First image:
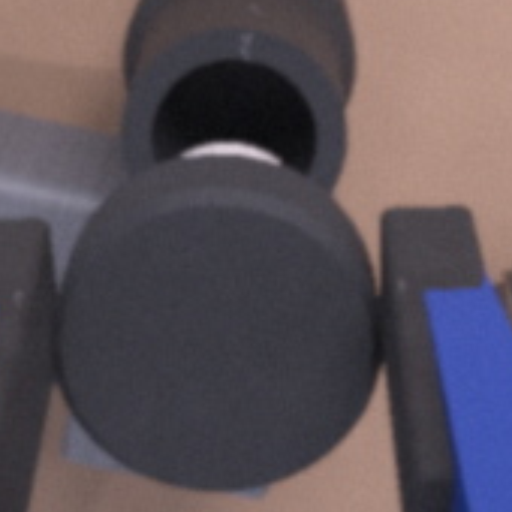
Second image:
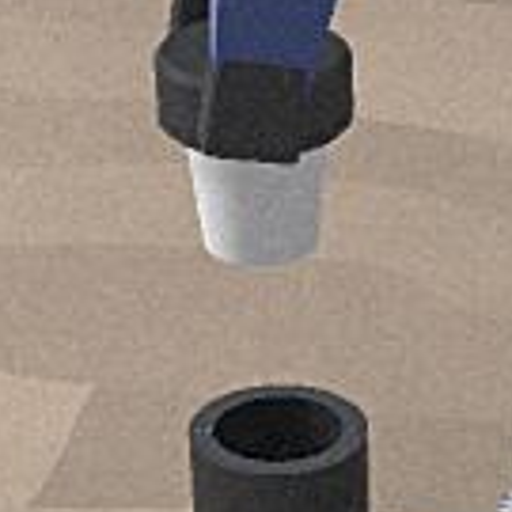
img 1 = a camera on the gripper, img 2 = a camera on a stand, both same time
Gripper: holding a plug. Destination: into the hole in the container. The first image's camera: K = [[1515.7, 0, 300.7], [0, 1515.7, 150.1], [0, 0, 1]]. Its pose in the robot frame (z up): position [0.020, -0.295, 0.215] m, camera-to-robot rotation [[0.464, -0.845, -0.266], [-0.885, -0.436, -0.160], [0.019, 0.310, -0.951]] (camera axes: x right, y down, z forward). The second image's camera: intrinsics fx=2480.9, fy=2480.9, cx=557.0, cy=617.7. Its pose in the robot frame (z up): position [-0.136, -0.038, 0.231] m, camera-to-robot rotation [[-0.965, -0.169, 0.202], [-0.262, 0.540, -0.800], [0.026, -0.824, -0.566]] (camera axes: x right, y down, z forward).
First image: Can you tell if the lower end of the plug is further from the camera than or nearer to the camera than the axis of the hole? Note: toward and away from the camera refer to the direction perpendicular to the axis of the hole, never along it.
nearer
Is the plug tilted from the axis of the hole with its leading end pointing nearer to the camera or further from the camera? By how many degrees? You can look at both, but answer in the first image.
0°
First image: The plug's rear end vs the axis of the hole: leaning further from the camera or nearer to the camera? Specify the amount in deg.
0°
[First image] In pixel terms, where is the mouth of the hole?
(234, 139)
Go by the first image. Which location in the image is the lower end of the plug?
(226, 222)
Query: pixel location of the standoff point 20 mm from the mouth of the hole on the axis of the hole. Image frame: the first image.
(229, 202)
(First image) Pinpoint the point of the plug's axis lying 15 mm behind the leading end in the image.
(221, 288)
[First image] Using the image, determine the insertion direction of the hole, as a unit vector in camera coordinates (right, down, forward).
[-0.02, -0.31, 0.95]
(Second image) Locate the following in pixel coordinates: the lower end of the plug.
(261, 240)
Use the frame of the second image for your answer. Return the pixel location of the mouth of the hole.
(278, 428)
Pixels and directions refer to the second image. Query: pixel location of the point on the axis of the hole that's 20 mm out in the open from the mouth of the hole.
(272, 297)
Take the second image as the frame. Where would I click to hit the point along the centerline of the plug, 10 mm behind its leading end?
(258, 170)
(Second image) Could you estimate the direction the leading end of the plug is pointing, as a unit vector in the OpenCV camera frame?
[-0.03, 0.82, 0.57]
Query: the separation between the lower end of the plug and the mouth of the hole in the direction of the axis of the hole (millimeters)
28
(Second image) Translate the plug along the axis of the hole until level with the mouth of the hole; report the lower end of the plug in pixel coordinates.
(270, 429)
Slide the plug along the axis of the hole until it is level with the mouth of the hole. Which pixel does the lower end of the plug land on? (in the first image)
(233, 129)
